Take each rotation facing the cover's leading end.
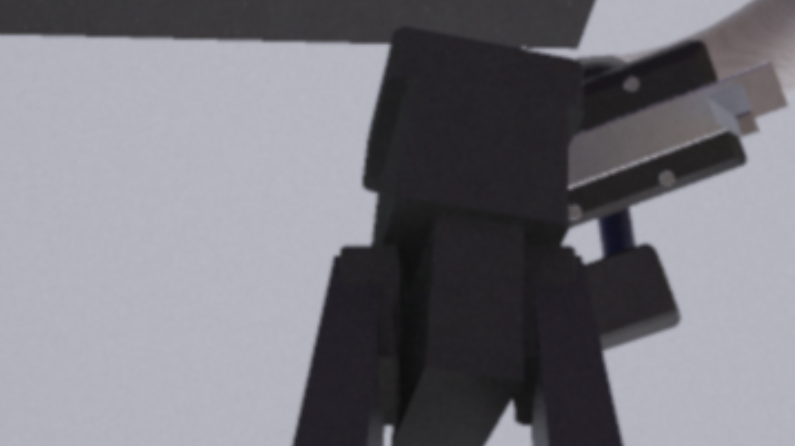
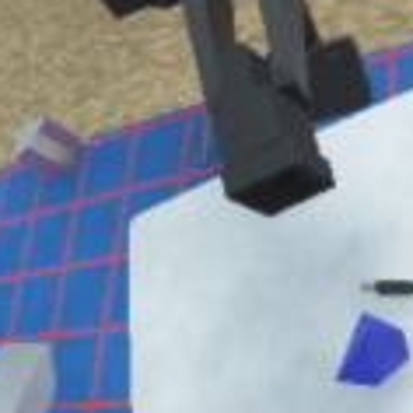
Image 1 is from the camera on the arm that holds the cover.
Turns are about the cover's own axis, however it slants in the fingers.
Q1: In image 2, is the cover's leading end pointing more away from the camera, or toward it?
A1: toward
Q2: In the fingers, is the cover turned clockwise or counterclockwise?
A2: counterclockwise
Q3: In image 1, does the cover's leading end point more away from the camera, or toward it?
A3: away
